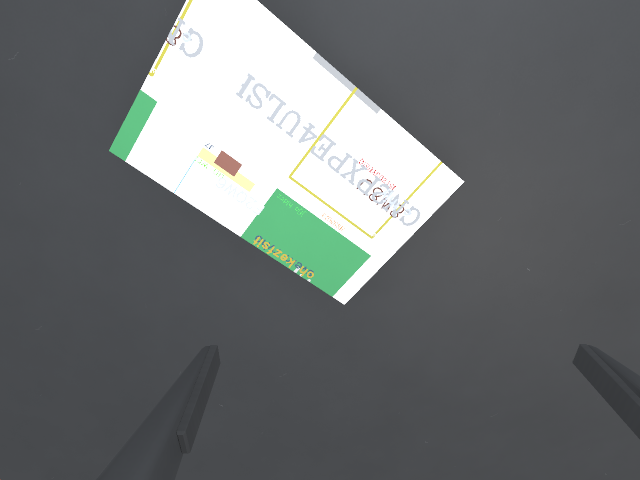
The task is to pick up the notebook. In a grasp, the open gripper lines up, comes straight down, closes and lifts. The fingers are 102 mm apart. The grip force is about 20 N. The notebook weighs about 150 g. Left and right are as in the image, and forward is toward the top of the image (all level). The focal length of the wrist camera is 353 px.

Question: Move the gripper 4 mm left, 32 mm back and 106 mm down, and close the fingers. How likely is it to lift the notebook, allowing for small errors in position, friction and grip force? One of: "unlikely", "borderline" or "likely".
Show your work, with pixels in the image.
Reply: Open fingertips: (264, 266) and (434, 266)
Their height above the table: 7 mm
Way in: clear.
The fingers overlap it by 6 mm from their tips.
They meet a corner or a slope.
That's too steep for friction to hold.
Answer: unlikely
